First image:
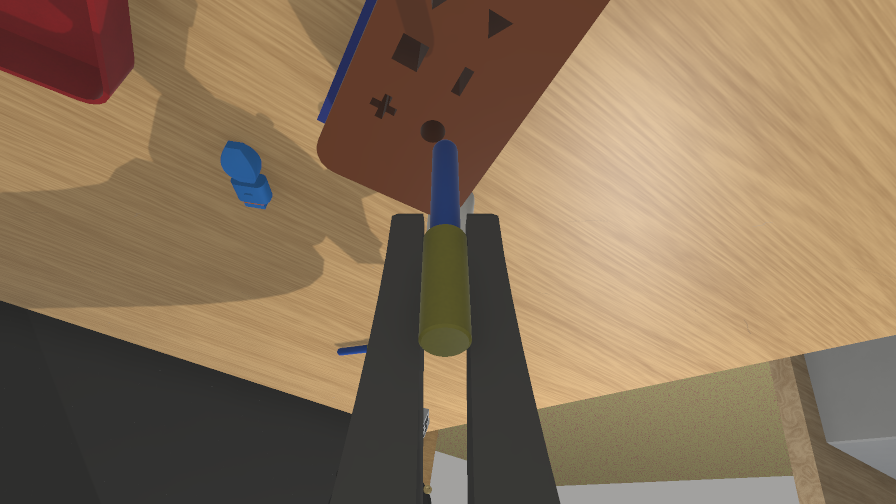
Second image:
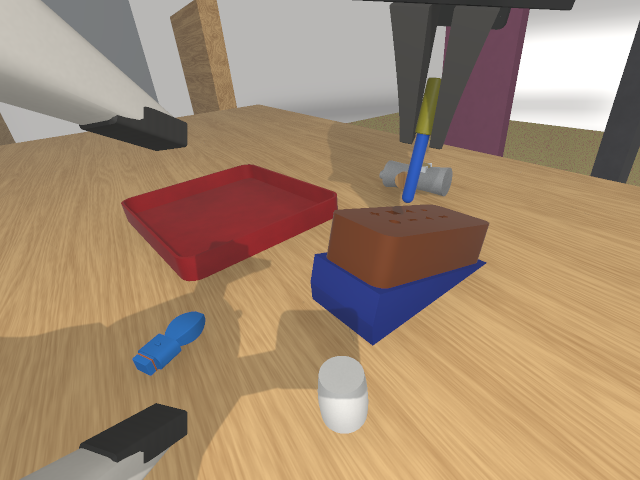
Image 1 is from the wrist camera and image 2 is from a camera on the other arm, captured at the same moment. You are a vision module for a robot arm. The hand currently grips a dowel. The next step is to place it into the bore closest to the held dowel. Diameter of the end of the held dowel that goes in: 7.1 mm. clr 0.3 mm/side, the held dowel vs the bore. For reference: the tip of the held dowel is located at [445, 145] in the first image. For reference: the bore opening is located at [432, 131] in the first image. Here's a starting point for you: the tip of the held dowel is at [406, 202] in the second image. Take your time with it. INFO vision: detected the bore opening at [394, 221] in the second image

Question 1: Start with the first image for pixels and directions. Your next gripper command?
Move the dowel 3.8 mm to the left and 2.5 mm away from the viewer. Then guide it straight in.
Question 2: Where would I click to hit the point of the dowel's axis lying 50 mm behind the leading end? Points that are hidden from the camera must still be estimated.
[445, 271]
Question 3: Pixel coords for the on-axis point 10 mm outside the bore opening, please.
[431, 148]
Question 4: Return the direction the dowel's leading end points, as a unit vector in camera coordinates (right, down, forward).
[0.00, -0.68, 0.73]
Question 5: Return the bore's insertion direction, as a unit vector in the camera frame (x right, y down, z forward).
[0.02, -0.67, 0.74]
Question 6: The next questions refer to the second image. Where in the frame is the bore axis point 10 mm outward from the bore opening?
[398, 205]
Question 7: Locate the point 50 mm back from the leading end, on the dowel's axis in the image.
[428, 115]
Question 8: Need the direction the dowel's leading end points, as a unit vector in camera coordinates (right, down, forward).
[-0.15, 0.93, 0.35]
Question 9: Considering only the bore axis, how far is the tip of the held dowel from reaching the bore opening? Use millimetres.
12.4 mm
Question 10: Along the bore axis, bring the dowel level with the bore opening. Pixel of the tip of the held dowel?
[401, 222]
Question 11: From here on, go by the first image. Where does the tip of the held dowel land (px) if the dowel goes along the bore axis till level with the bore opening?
[445, 124]
